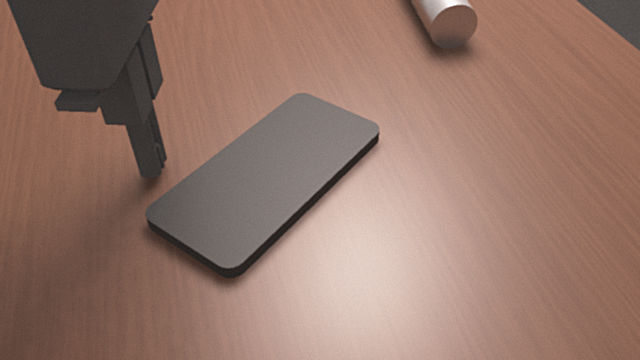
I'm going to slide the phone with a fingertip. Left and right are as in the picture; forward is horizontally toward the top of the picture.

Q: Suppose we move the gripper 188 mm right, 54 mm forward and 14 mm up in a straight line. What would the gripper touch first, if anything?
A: The phone
